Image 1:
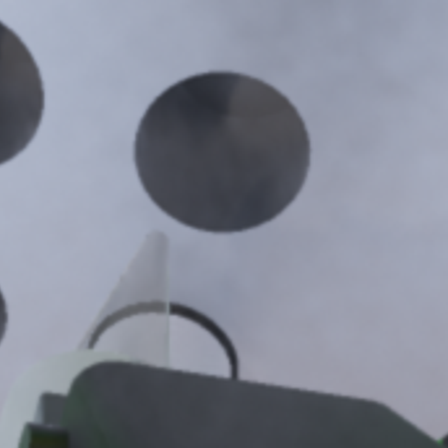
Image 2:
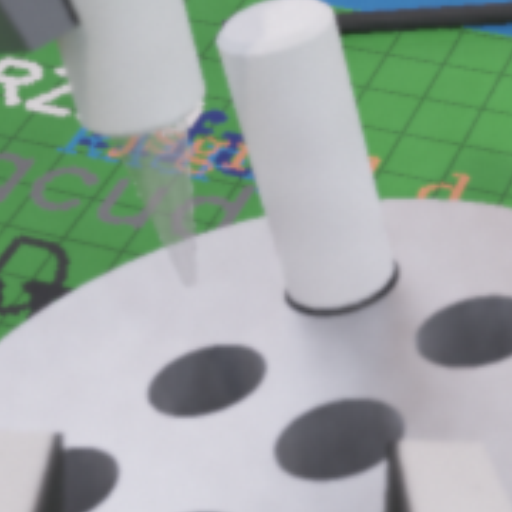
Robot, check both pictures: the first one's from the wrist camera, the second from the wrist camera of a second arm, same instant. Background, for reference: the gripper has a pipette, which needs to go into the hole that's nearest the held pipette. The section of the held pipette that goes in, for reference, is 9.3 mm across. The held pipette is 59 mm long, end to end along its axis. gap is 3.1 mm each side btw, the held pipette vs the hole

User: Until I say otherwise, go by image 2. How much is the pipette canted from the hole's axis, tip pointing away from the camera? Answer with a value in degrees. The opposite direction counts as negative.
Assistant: -1

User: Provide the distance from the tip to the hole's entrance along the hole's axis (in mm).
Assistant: 15.4 mm

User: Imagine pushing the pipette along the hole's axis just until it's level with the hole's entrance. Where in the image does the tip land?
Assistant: (224, 387)

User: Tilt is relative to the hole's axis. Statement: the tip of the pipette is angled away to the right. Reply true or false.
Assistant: false

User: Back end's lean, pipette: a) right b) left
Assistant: a

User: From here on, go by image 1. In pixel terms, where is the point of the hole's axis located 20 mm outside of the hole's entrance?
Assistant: (190, 282)

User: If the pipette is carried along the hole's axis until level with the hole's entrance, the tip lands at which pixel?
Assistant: (183, 146)

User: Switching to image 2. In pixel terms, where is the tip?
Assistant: (190, 282)

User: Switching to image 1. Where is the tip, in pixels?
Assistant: (156, 240)

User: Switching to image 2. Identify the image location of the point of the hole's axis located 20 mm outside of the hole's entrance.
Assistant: (162, 243)

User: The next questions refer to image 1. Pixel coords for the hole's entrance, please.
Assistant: (220, 155)

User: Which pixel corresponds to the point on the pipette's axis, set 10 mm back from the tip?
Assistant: (135, 315)

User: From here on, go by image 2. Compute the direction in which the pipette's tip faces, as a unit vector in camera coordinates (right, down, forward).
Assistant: [0.20, 0.82, 0.53]

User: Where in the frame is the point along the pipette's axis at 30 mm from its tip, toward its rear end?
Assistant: (126, 46)

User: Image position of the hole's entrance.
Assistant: (206, 379)

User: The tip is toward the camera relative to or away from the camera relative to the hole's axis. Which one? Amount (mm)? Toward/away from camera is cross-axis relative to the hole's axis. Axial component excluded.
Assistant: toward, 2.9 mm

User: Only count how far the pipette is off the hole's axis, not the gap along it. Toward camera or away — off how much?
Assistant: 2.9 mm toward the camera.
